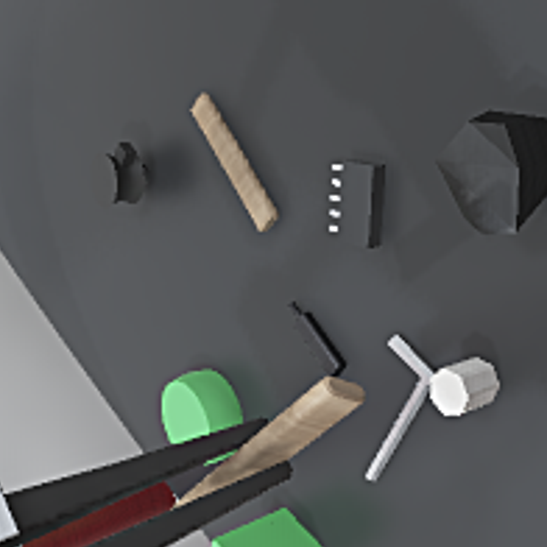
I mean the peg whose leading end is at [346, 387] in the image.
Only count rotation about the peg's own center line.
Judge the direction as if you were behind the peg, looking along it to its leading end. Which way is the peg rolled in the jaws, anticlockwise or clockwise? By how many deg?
Anticlockwise, 24°

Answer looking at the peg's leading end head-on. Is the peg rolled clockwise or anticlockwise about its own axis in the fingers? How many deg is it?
Clockwise, 24°
